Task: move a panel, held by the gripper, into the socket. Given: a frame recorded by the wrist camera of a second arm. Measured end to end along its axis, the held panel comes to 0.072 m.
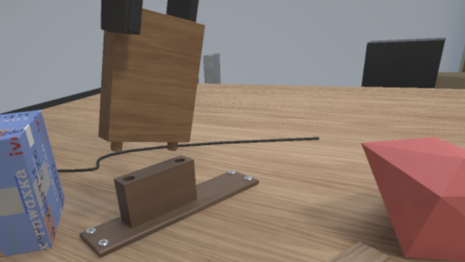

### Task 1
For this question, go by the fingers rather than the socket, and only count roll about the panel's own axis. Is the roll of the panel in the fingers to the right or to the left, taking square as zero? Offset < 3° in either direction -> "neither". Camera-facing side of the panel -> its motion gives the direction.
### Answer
left
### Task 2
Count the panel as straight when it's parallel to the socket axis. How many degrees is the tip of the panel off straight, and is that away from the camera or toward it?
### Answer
7°, toward the camera
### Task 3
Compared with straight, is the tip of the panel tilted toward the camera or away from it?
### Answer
The tip is tilted 7° toward the camera.
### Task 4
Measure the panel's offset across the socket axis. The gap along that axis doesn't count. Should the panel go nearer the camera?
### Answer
No
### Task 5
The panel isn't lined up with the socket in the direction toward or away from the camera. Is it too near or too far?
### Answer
Too near
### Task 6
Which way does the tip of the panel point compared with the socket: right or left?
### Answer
Left
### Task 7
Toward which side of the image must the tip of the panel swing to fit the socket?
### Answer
Right
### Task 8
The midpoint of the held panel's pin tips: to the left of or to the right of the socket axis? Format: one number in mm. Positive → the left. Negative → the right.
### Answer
4
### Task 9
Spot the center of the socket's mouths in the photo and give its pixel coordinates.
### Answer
(155, 168)
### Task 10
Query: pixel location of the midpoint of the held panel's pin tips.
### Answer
(145, 150)
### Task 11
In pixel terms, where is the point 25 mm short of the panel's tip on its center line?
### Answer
(149, 106)
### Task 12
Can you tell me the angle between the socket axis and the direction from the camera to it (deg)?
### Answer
68
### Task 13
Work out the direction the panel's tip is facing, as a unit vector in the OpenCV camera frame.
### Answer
[-0.13, 0.95, 0.29]
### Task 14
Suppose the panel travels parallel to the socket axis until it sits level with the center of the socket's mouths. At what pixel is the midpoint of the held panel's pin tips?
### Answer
(148, 172)
